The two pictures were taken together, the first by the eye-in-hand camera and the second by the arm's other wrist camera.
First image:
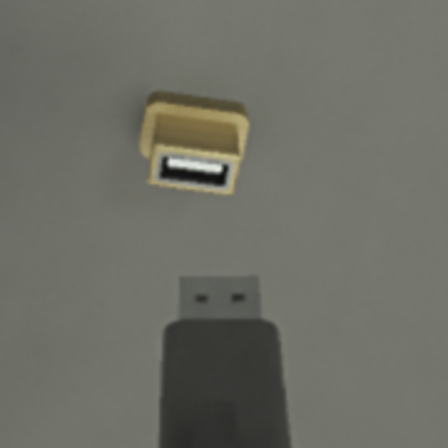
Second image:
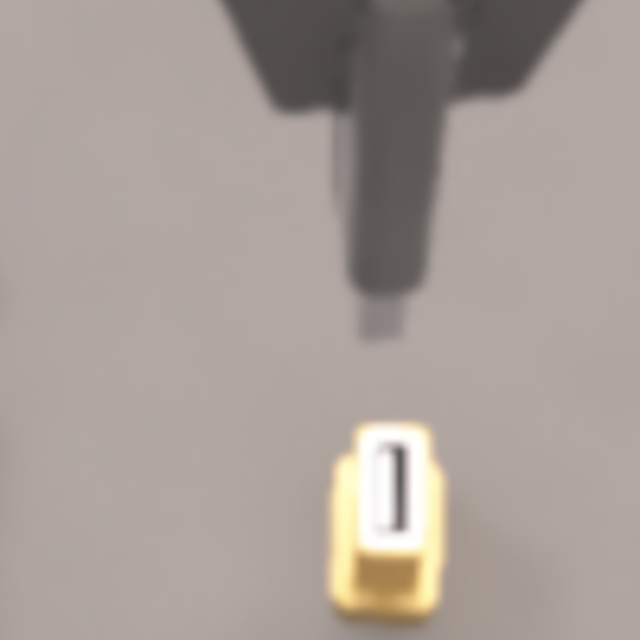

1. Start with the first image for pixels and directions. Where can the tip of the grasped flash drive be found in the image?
(219, 287)
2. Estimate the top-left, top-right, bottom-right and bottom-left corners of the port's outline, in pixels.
(162, 155), (229, 164), (225, 187), (158, 178)
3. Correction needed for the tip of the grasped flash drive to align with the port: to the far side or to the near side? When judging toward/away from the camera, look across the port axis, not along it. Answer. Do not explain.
far side
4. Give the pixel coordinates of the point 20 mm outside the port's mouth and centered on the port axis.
(194, 233)
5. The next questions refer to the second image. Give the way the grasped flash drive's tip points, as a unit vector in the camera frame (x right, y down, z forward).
[0.01, 0.55, 0.84]
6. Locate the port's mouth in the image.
(392, 487)
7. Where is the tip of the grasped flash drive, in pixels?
(372, 288)
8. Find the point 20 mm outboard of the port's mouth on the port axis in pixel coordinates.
(402, 409)
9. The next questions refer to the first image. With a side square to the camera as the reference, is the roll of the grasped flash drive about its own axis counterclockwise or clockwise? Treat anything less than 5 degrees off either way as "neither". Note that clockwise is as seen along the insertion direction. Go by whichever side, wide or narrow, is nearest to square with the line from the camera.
neither
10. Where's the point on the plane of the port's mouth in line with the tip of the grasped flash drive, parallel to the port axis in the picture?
(214, 154)
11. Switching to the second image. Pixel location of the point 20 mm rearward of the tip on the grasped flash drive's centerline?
(382, 176)
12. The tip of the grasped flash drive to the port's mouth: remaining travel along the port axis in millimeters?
40.0 mm
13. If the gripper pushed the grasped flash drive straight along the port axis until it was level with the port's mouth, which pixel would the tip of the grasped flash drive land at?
(357, 461)
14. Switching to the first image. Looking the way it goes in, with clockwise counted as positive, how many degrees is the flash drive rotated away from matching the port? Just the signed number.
-10
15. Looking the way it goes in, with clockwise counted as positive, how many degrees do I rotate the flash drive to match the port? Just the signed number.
+10
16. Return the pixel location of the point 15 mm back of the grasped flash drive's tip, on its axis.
(221, 352)
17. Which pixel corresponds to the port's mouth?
(194, 171)
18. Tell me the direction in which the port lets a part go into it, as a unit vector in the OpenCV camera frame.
[-0.01, -0.40, 0.92]
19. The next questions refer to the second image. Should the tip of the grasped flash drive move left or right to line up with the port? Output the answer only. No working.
right
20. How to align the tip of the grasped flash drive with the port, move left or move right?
right
